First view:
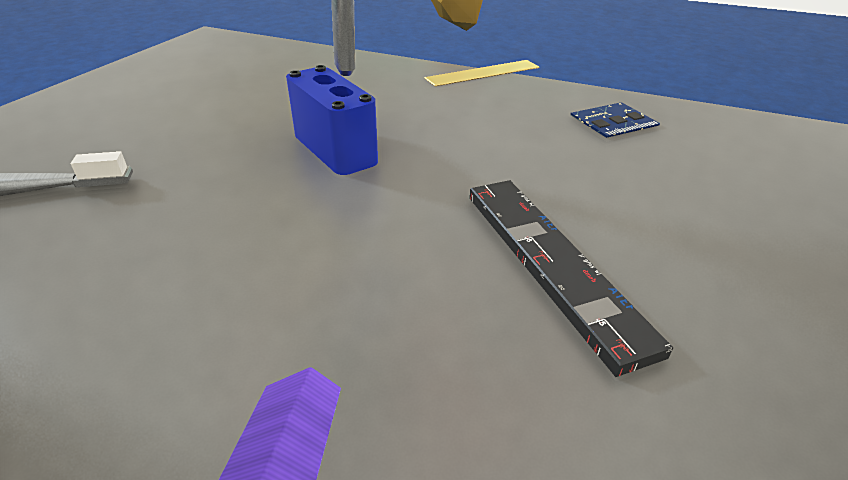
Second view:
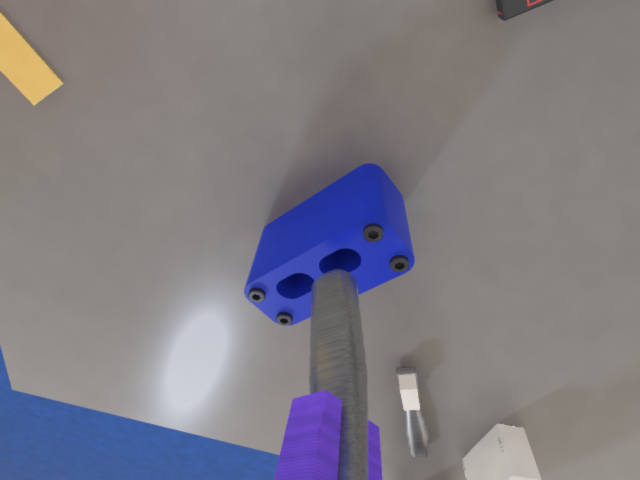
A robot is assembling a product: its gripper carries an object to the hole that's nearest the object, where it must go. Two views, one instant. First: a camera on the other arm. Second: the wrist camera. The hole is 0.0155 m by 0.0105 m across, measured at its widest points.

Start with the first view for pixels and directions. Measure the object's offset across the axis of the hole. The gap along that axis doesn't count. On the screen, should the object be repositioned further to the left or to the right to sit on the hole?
It should be repositioned further to the left.
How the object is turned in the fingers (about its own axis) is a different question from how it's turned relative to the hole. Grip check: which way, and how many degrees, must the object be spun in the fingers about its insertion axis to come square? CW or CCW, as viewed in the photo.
CCW 13°
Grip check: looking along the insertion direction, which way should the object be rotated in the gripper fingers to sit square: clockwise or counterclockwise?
Counterclockwise
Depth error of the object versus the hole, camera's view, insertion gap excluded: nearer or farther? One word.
farther
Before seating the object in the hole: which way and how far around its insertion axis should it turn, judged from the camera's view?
counterclockwise 13°
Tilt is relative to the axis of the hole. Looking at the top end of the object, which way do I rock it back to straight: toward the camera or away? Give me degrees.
Away from the camera, 5°
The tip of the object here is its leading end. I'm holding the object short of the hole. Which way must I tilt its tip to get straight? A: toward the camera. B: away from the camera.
A
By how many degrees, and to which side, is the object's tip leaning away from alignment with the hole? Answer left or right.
2 degrees, left
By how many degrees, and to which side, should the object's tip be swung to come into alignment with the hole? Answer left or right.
2 degrees, right
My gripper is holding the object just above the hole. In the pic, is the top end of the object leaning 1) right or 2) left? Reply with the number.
1
